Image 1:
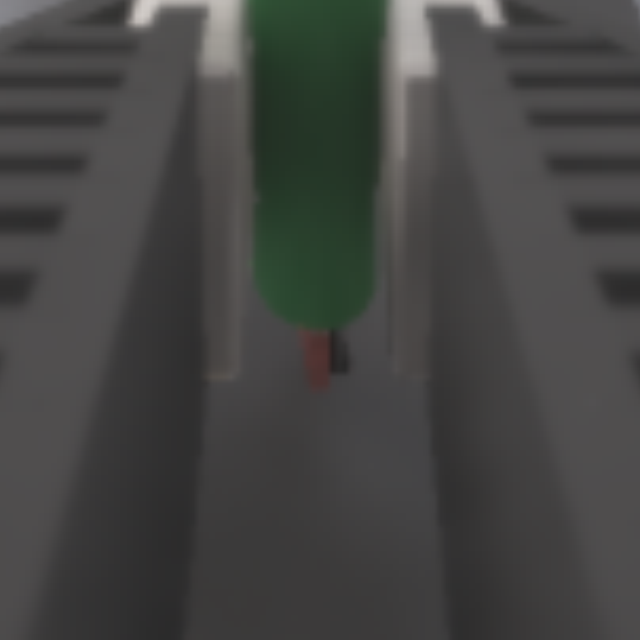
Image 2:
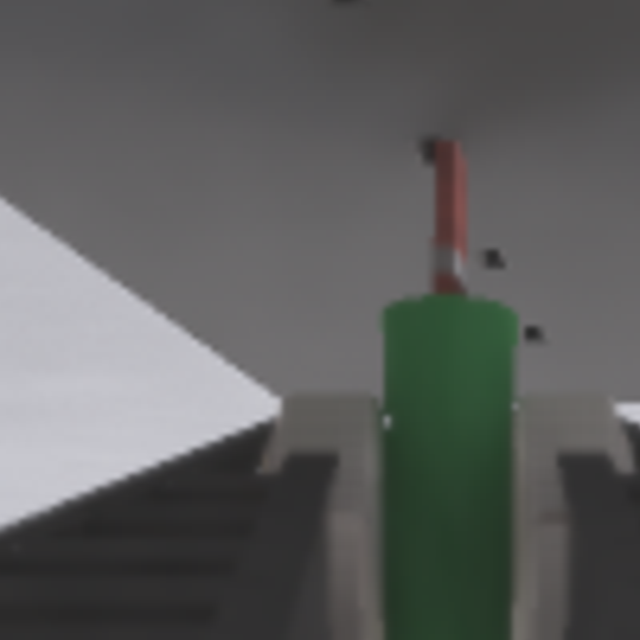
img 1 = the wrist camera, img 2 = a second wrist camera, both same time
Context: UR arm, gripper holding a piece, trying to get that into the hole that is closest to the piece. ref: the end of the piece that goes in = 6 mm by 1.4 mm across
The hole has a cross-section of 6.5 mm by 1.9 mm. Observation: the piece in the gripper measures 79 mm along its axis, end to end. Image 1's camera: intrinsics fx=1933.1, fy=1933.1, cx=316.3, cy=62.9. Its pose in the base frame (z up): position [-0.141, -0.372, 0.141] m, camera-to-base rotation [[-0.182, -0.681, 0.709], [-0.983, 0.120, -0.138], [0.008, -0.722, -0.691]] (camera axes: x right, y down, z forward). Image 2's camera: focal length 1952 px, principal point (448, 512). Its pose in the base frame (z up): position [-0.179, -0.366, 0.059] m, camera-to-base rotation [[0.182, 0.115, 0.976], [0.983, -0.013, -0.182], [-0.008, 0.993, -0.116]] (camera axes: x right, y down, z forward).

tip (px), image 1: (313, 361)
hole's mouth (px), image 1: (331, 339)
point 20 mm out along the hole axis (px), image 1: (335, 167)
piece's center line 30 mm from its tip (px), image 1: (316, 87)
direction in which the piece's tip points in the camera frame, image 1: [-0.01, 0.72, 0.69]
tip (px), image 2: (451, 153)
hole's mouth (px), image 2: (431, 152)
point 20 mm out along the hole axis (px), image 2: (428, 431)
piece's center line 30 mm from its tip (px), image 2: (447, 586)
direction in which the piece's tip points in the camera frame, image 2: [0.01, -0.99, 0.12]
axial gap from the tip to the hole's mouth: 1.0 mm
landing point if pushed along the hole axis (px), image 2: (451, 139)
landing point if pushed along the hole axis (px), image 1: (313, 369)
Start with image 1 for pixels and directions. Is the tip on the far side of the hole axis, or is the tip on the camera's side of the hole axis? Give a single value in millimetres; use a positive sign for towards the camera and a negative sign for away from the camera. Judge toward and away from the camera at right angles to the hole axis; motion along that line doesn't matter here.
+3.0
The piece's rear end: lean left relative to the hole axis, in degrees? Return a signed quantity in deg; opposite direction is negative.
0.0
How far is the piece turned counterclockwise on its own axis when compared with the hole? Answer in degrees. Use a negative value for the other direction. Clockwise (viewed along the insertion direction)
-0.3
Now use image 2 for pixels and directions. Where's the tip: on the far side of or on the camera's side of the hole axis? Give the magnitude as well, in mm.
camera's side, 3.0 mm
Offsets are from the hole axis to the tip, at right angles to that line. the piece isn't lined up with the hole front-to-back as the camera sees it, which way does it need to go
back, away from the camera
